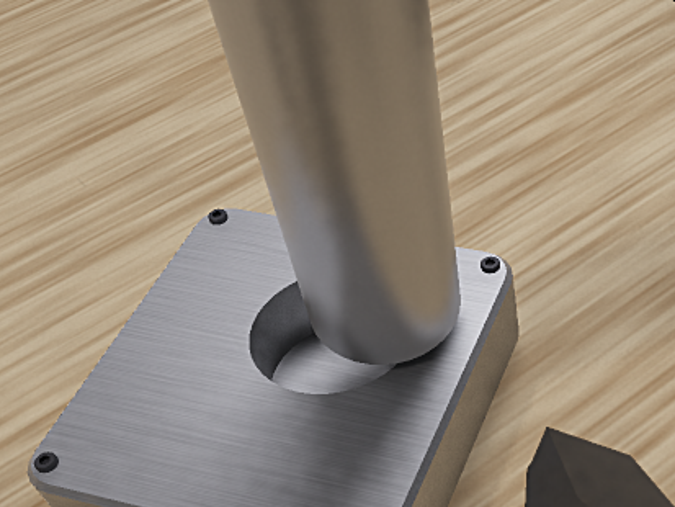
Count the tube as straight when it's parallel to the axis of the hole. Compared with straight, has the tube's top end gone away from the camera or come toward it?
Toward
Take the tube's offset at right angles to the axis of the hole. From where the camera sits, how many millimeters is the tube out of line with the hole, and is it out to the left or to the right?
12.0 mm, to the right
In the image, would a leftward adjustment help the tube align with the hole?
Yes
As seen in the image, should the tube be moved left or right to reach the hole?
Left
